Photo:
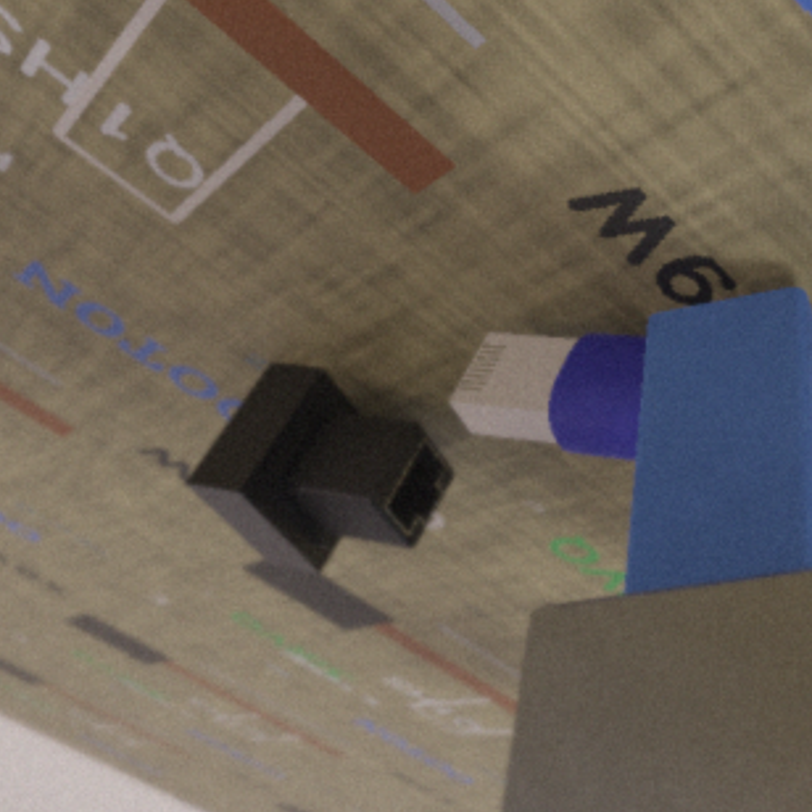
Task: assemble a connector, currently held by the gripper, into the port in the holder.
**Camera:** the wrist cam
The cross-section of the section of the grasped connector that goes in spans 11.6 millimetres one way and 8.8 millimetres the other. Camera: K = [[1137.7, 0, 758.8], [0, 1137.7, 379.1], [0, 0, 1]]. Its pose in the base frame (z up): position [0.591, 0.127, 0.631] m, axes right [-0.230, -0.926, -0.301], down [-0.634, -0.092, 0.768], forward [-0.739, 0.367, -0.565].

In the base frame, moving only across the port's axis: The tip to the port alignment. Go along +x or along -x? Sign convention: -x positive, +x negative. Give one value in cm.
2.55
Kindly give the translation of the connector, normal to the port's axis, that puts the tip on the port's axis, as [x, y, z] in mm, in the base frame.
[-25.5, 0.0, 2.4]
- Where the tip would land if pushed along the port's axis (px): (340, 367)
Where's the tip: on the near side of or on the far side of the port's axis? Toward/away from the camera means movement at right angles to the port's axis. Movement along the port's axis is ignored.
Near side
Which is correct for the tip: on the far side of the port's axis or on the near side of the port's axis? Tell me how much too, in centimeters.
Near side, 2.03 cm
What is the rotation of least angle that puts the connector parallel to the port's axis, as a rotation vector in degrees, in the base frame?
[0, 0, -1]
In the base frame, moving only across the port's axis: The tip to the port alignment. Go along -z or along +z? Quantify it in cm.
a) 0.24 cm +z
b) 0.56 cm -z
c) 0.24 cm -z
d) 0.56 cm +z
a
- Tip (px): (478, 382)
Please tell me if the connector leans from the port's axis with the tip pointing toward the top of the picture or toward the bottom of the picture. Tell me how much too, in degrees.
Down, 1°
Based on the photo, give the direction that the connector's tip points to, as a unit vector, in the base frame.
[-0.01, 1.00, 0.01]
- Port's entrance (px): (416, 486)
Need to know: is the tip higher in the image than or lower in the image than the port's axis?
Higher
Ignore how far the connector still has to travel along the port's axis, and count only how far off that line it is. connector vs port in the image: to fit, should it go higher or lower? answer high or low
low
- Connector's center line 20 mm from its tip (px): (613, 395)
